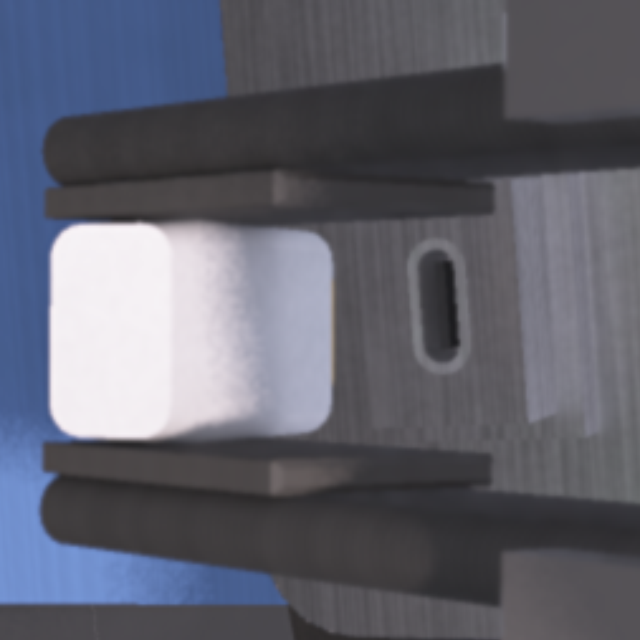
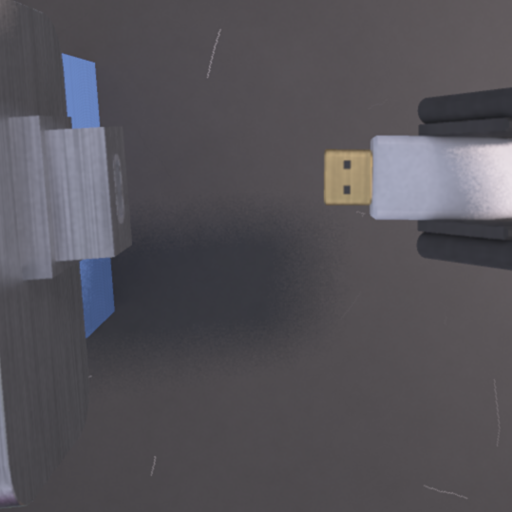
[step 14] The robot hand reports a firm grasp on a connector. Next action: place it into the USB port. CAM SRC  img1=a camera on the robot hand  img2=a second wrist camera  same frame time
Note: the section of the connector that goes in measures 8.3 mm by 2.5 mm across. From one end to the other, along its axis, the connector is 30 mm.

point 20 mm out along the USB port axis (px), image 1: [345, 324]
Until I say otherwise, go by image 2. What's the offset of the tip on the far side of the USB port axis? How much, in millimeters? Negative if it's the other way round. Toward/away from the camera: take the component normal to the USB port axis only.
-1.8
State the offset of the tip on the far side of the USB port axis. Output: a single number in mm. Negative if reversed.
-1.8
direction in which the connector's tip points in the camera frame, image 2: [-1.00, -0.01, -0.09]
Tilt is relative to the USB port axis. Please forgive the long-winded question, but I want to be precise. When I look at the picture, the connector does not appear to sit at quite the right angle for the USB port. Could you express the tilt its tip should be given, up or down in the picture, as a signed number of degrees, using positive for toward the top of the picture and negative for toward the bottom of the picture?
-4°
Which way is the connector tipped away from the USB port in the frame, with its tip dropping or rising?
rising
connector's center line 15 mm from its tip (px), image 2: [425, 177]
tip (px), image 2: [324, 177]
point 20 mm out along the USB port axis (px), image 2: [256, 179]
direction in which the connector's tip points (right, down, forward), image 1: [0.49, 0.01, 0.87]
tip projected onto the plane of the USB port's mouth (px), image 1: [461, 303]
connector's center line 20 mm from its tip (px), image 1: [189, 331]
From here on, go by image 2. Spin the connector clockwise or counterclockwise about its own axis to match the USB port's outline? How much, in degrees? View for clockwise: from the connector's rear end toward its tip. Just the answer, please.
3° counterclockwise
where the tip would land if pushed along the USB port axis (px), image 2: [116, 190]
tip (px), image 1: [316, 331]
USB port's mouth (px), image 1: [439, 306]
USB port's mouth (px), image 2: [118, 188]
